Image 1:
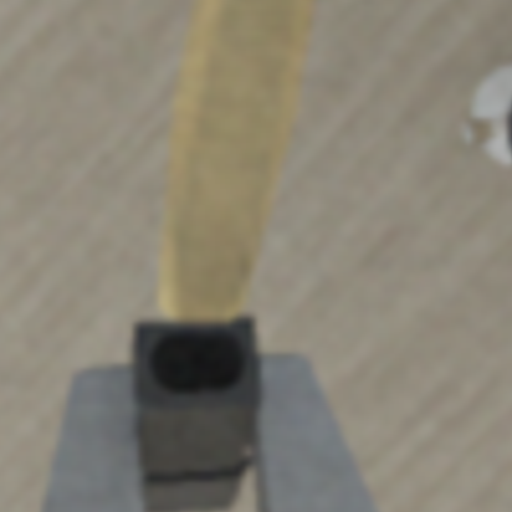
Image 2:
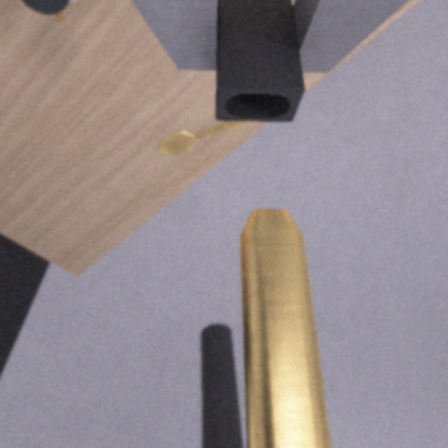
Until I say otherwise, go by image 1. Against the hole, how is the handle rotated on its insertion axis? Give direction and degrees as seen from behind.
Clockwise 4.8°

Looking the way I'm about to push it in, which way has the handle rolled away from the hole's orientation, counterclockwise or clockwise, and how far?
Clockwise, 4.8°.

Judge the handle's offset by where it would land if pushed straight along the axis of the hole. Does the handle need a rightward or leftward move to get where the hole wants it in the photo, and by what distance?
Rightward, 1.0 mm

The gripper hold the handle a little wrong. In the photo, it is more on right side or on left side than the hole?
Left side

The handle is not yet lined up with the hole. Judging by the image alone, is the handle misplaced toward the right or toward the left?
Toward the left

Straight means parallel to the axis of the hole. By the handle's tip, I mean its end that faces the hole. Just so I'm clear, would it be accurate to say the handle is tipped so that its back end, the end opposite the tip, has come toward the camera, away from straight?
Yes

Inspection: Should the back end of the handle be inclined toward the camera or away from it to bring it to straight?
The back end should be inclined 2.0° away from the camera.

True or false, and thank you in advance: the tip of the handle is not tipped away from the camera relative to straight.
False
